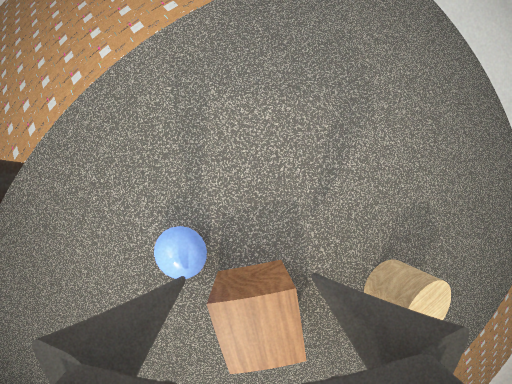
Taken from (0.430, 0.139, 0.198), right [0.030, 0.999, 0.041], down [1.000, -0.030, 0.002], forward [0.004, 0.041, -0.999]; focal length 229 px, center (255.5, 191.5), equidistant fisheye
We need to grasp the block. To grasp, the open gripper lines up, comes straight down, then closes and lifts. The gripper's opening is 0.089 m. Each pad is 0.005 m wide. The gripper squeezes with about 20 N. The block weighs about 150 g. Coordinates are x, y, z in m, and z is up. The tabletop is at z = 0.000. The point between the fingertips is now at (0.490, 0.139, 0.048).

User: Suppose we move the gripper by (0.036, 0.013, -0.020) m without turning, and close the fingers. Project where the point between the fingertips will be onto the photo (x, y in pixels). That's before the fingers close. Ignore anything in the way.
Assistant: (265, 309)

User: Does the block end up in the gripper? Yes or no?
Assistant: Yes

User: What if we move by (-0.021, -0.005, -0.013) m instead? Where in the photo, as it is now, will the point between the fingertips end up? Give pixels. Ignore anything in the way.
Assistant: (240, 246)

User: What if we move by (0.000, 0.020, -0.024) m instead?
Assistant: (273, 266)
